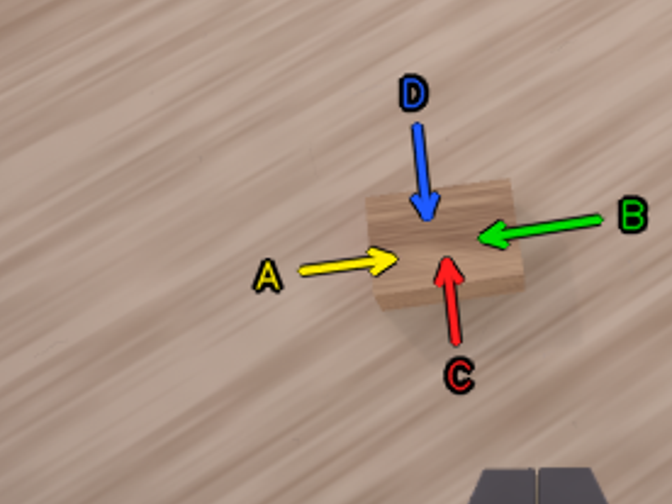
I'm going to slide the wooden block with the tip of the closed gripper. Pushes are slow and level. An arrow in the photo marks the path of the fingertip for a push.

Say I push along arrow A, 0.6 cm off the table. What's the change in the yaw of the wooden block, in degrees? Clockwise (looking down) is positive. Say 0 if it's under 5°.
0
